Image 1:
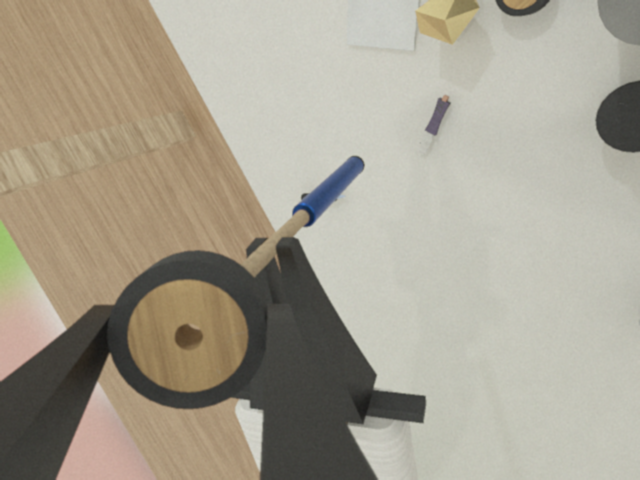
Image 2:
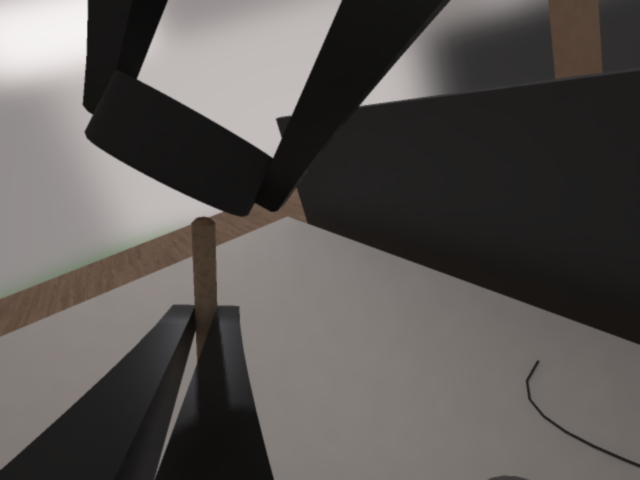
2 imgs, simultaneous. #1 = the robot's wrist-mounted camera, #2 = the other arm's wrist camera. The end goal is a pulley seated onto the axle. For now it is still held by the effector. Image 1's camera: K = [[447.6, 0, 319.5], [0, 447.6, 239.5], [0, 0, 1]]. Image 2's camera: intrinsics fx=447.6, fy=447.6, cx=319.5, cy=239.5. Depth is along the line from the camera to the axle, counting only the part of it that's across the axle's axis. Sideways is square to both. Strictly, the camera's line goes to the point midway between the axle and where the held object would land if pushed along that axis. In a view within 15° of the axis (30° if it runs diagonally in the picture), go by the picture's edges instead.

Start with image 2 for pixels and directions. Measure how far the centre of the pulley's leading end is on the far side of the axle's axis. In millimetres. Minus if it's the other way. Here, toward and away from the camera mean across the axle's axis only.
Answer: -3.5
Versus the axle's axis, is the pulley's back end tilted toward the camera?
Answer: no
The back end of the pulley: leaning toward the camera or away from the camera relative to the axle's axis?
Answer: away
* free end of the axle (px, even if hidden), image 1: (233, 285)
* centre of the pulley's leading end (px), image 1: (199, 317)
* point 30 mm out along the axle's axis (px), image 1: (180, 336)
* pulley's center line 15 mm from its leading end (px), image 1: (190, 334)
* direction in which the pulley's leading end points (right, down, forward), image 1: [-0.09, -0.16, 0.98]
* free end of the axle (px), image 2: (203, 218)
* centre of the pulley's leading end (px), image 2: (170, 177)
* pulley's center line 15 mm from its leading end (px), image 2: (196, 127)
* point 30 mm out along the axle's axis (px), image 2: (199, 110)
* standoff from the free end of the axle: 12.6 mm
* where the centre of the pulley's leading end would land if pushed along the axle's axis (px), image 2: (173, 223)
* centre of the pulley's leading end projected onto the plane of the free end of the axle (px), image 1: (219, 297)
